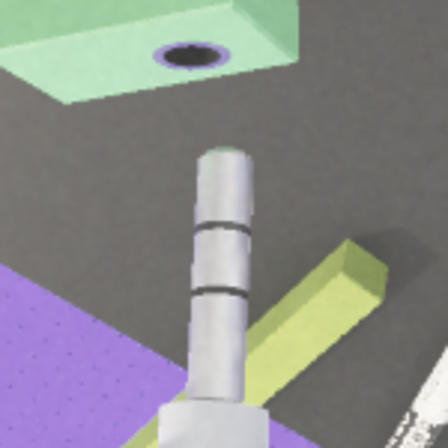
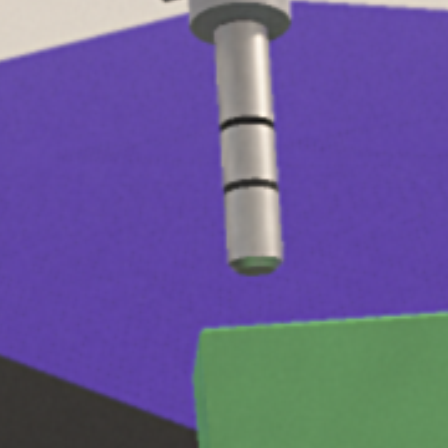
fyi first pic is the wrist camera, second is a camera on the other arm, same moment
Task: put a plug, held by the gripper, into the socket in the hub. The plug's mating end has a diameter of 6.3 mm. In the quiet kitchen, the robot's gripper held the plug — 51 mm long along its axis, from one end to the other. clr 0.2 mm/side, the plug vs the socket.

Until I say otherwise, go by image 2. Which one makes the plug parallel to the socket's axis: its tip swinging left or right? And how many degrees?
2 degrees right

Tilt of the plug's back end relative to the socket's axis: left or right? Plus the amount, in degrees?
2 degrees right

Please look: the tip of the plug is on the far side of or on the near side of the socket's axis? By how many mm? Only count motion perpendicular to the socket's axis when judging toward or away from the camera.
4.3 mm to the far side

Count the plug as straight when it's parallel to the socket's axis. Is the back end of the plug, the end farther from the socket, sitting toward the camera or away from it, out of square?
Toward the camera
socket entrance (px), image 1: x=192, y=56
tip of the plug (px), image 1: x=226, y=154
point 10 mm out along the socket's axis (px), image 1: x=192, y=140
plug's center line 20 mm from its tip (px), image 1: x=218, y=323
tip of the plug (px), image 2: x=256, y=271
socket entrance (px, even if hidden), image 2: x=287, y=349
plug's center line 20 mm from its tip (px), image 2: x=245, y=105
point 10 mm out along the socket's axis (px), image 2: x=278, y=262
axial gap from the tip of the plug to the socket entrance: 10.7 mm
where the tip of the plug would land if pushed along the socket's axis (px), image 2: x=265, y=361
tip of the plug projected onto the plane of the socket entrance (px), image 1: x=225, y=66
